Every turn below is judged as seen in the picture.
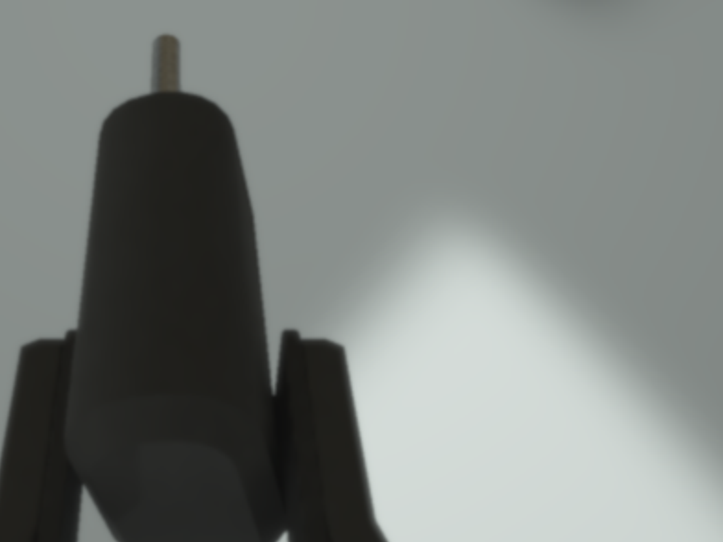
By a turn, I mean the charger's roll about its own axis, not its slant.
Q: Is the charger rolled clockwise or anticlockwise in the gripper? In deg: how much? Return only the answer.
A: Anticlockwise, 12°
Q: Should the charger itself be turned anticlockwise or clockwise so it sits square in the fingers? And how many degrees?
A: Clockwise, 12°
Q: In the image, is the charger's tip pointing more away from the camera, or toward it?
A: Away
